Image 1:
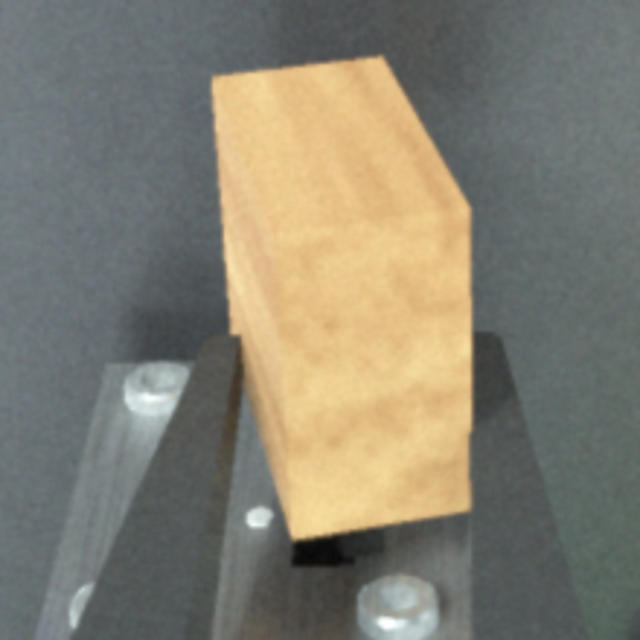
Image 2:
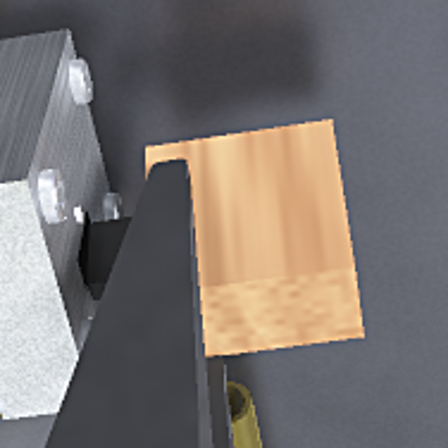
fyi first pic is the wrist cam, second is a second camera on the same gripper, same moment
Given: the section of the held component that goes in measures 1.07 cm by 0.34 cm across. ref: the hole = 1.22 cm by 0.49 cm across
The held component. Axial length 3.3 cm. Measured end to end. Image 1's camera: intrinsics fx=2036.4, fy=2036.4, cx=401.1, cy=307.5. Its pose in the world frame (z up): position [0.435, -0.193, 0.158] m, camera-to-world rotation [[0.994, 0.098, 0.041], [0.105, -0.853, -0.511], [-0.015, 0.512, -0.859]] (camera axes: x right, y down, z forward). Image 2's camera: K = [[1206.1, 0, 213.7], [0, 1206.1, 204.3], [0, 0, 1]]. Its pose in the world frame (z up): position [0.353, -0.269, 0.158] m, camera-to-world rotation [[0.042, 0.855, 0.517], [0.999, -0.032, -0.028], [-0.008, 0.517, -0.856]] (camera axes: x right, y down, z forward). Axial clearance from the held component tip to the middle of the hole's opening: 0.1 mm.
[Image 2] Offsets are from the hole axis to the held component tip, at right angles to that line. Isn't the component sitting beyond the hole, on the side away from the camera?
Yes
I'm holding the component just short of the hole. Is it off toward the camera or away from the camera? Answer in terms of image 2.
It's off away from the camera.
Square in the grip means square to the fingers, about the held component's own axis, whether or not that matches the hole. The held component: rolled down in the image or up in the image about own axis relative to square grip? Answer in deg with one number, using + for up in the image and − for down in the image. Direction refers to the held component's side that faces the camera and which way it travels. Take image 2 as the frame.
-14
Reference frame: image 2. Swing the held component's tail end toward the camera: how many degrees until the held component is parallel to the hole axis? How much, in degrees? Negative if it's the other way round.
0
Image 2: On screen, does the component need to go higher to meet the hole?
Yes
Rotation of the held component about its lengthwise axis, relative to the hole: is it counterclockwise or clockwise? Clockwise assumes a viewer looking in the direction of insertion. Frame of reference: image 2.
Counterclockwise
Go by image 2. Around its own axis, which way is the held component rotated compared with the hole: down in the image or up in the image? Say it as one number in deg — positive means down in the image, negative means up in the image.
+14
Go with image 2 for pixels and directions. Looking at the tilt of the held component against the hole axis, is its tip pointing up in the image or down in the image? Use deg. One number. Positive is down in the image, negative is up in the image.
0
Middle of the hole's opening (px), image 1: (326, 518)
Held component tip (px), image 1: (349, 517)
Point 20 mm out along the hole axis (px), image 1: (314, 301)
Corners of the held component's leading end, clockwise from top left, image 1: (317, 484), (355, 478), (384, 552), (343, 558)
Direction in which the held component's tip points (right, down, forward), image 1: [0.02, 0.86, 0.51]
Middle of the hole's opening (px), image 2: (86, 249)
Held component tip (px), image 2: (91, 261)
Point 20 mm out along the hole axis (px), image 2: (240, 227)
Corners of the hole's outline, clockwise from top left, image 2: (87, 208), (95, 239), (86, 292), (77, 260)
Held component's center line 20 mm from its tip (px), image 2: (244, 239)
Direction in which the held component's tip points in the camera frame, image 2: [-0.99, 0.14, 0.10]
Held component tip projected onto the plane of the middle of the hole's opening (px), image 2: (89, 261)
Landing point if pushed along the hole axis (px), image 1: (349, 518)
